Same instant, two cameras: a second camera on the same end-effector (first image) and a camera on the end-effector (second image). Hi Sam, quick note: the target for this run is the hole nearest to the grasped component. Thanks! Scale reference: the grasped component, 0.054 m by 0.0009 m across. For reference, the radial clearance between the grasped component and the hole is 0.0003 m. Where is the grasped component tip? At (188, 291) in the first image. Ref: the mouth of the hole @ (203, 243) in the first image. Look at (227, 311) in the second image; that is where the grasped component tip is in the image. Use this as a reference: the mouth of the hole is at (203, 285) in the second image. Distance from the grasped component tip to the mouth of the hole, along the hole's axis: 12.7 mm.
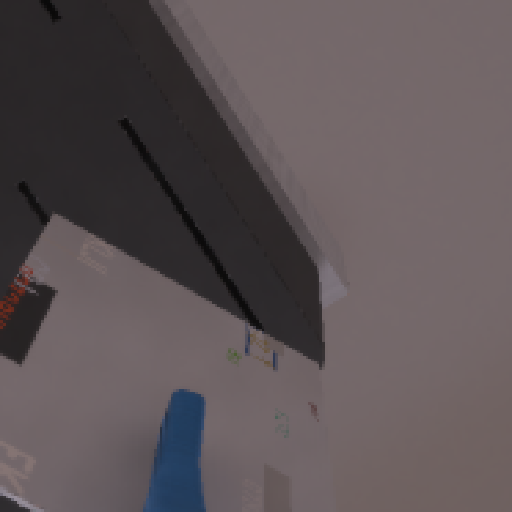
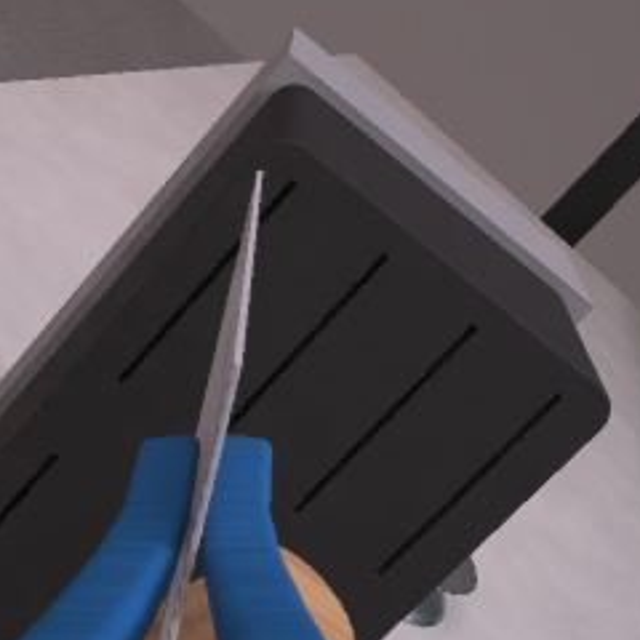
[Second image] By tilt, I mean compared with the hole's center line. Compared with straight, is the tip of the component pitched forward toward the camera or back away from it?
The tip is pitched back away from the camera.

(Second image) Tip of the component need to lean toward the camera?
Yes

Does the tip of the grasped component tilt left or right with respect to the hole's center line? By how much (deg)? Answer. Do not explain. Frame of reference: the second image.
Left, 1 deg

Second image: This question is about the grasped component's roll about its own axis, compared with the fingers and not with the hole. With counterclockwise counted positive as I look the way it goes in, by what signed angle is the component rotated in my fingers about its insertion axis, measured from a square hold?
-13°

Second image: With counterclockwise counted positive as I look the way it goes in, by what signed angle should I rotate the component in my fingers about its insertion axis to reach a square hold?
13°

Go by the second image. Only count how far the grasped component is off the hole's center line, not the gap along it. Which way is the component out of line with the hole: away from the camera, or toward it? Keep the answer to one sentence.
It is out of line toward the camera.

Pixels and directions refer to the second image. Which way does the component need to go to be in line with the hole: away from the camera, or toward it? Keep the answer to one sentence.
It needs to go away from the camera.

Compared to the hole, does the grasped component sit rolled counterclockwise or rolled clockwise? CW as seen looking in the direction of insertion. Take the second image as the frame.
Counterclockwise

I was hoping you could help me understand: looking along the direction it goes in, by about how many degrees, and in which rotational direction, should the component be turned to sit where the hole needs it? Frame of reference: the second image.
26° clockwise

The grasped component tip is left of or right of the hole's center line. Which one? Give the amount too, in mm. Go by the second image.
Right, 5.5 mm
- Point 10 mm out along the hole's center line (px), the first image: (198, 257)
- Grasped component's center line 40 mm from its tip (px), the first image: (171, 386)
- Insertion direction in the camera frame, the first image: [0.03, -0.22, 0.97]
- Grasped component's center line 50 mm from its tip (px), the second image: (207, 436)
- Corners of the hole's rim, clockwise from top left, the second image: (288, 182), (294, 187), (124, 382), (118, 377)
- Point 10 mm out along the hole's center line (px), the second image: (197, 305)
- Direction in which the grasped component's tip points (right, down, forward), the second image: [0.00, -0.27, 0.96]
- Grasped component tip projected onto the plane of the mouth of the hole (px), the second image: (233, 285)
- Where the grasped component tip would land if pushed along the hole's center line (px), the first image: (194, 271)
